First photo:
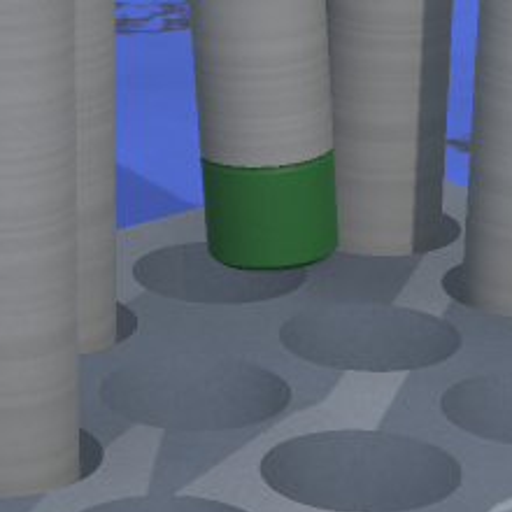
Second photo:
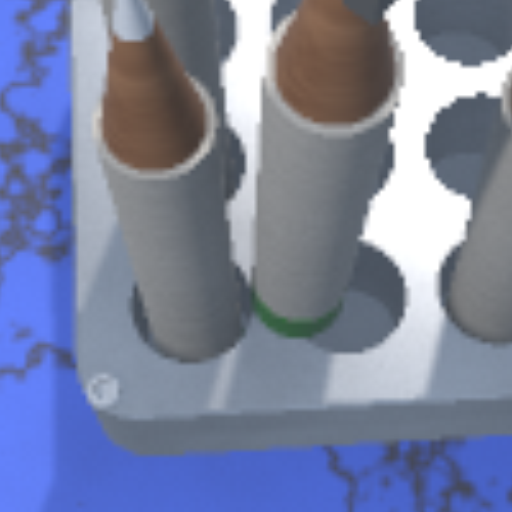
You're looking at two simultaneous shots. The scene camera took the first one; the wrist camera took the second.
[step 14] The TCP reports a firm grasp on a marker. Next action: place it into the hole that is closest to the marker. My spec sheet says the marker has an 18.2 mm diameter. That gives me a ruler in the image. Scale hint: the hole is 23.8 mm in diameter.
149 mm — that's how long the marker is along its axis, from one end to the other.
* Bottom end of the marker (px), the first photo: (273, 252)
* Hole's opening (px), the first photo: (219, 271)
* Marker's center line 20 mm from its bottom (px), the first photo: (264, 110)
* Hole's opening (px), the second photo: (345, 295)
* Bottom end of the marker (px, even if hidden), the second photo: (297, 294)
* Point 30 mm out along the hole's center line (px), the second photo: (349, 239)
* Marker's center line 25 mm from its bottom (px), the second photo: (303, 257)
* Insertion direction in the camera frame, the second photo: [0.00, 0.30, 0.96]
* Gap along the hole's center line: 0.9 mm
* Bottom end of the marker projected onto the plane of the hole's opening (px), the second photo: (297, 295)
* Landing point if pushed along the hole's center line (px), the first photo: (273, 258)
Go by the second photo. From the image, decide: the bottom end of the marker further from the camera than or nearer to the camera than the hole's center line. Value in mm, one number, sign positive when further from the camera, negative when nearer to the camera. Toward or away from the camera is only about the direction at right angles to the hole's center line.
-0.3
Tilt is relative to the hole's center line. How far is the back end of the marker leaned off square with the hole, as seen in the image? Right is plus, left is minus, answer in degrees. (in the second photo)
3°
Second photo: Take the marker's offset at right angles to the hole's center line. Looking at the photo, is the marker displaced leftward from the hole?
Yes
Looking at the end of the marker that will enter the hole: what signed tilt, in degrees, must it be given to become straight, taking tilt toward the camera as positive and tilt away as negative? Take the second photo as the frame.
4°
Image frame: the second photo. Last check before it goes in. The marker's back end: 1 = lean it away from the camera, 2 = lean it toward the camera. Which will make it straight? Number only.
1
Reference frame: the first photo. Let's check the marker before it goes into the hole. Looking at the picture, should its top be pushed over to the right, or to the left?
Right
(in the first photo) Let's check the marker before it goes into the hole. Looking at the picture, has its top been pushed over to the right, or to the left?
Left
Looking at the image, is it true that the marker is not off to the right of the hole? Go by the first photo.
No
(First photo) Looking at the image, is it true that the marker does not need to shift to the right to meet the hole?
Yes
